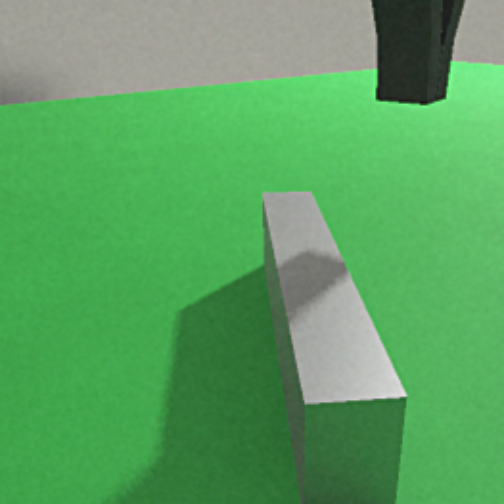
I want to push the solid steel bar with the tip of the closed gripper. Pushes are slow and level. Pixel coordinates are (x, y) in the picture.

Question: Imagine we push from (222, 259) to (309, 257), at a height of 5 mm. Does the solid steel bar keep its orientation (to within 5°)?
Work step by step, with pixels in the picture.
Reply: In the picture, it goes mostly right.
The center of mass is at (308, 305). Projected to the push's height, it's at (308, 335).
The push's line passes above the center of mass.
Pushing right, above the center of mass, turns it clockwise.
Answer: No.
